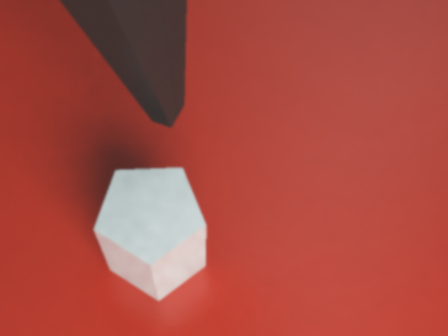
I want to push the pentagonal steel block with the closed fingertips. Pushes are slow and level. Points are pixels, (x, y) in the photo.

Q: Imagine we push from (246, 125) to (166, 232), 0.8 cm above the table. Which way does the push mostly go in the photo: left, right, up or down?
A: down

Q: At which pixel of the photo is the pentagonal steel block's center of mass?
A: (154, 233)

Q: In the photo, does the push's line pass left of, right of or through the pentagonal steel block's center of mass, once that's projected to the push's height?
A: Through it

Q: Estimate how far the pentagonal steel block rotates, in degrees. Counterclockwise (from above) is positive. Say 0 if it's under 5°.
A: 0
